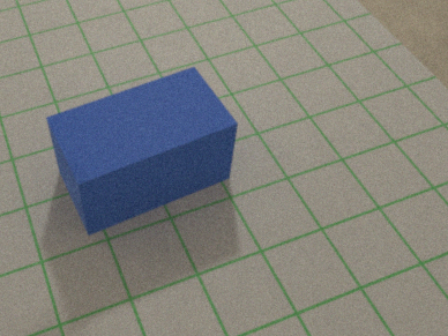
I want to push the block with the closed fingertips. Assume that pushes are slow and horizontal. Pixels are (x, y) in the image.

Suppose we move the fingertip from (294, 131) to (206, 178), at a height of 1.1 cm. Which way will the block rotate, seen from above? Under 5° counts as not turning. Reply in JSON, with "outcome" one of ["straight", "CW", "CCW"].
{"outcome": "CW"}
